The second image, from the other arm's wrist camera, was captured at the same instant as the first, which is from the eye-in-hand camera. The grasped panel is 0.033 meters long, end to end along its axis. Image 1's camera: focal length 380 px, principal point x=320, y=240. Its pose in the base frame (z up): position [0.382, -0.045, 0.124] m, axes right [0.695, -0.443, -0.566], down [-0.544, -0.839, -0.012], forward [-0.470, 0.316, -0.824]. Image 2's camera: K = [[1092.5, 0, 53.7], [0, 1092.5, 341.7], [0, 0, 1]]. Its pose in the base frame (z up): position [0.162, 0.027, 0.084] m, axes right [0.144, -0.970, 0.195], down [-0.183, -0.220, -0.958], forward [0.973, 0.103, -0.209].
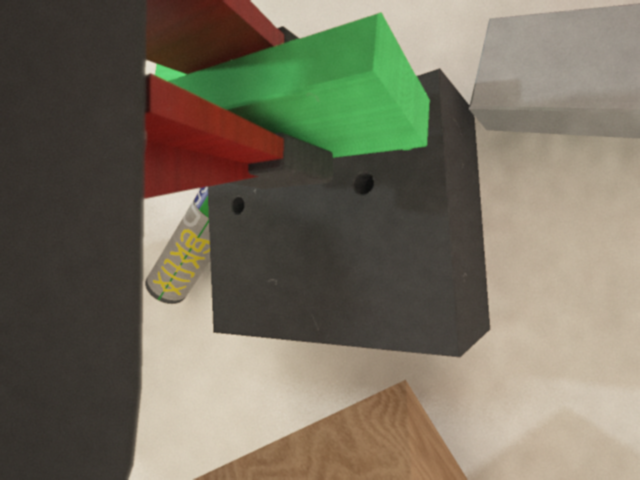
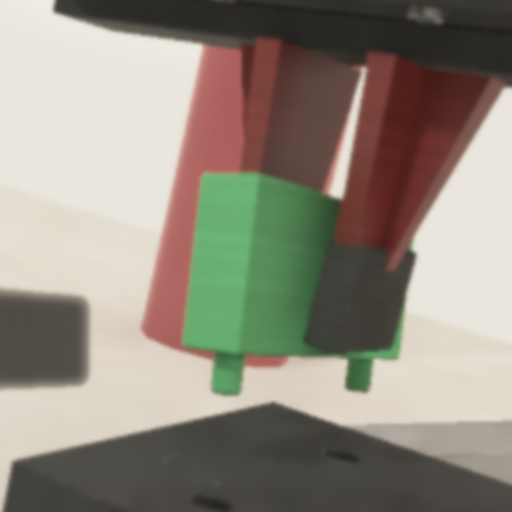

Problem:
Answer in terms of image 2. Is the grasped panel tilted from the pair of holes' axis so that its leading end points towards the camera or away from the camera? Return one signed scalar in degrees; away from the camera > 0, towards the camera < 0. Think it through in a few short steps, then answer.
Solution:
If it were straight, the grasped panel would be seen about 78° from end-on
It's seen about 86° from end-on
Its tail end leans 86 - 78 = 8° away from the camera, so its leading end points towards the camera
=> -8

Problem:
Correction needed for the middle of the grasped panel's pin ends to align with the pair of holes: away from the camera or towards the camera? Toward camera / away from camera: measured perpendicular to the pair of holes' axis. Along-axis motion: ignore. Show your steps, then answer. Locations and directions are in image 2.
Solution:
Image 2: leading end at x=297, y=393, pair of holes at x=283, y=476
Image 1: leading end at x=318, y=152, pair of holes at x=293, y=195
Let g be the gap along the axis, d the offset away from image 2's camera, and s the offset to the right in image 2
s ≈ -1.2 mm
In image 2 it looks 14.2 mm out along the axis: 0.96 g + 0.28 d = 14.2
In image 1 it looks -4.5 mm out along the axis: 0.63 g - 0.62 d - 0.47 s = -4.5
Solving: g = 9.6 mm, d = 17.9 mm
=> towards

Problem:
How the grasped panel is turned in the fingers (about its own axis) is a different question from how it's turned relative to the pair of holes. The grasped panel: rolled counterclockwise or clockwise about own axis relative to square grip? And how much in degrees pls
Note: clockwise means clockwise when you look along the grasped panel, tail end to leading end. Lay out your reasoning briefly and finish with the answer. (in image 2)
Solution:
Across its leading end, its midline runs from x=285, y=391 to x=309, y=395
Square in the fingers, that would run from x=285, y=391 to x=309, y=395
So it's rolled about 0°
=> 0 degrees

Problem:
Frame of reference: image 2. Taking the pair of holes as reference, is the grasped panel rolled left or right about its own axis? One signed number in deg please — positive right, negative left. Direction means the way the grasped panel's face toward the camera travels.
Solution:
-4

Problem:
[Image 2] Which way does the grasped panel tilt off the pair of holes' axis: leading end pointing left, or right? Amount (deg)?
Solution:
7 degrees right
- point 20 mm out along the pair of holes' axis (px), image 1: x=244, y=187
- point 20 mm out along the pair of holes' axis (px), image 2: x=315, y=354
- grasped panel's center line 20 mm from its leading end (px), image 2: x=311, y=276
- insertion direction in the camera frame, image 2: [-0.20, 0.96, 0.21]
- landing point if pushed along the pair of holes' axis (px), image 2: x=283, y=446
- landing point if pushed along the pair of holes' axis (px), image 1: x=338, y=159
